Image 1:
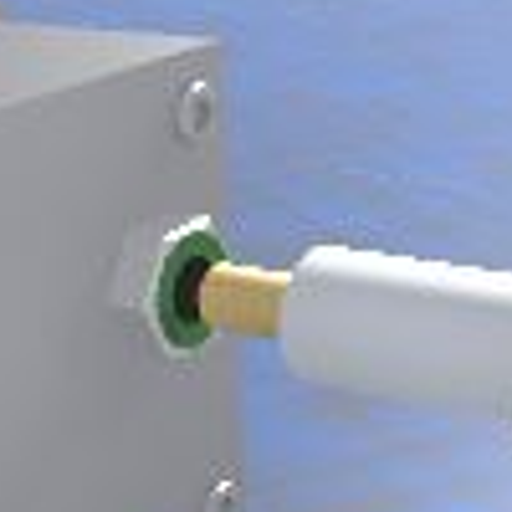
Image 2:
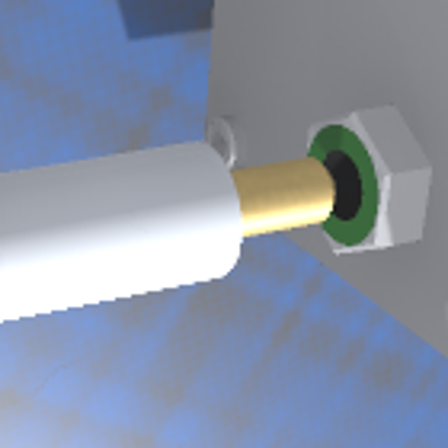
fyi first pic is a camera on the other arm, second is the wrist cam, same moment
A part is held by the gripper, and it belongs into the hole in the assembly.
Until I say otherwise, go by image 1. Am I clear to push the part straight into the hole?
Yes. It's lined up and straight, so slide it straight in.
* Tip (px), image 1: [210, 294]
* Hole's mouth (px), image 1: [193, 290]
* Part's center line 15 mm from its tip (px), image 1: [358, 320]
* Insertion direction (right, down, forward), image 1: [-0.80, -0.13, 0.59]
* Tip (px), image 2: [321, 188]
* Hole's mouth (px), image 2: [341, 185]
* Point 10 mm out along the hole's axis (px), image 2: [236, 204]
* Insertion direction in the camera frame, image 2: [0.93, -0.18, 0.32]
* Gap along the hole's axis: 1.8 mm
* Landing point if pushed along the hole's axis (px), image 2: [340, 184]
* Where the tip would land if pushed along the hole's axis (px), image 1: [193, 291]
